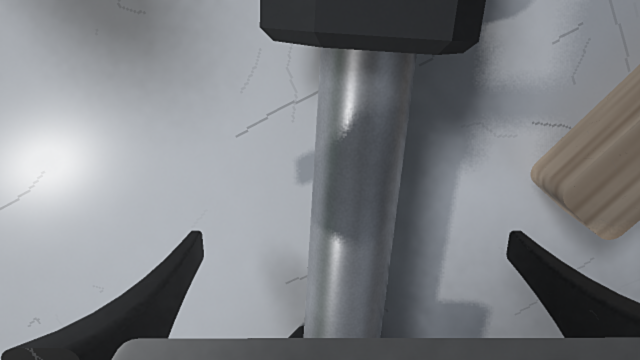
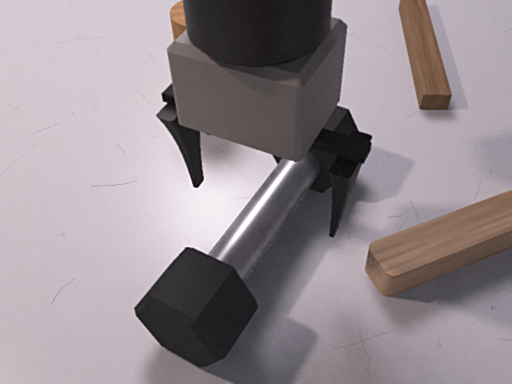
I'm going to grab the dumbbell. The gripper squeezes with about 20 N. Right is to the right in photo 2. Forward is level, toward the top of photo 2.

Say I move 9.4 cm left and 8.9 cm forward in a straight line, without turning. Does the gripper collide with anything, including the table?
Yes
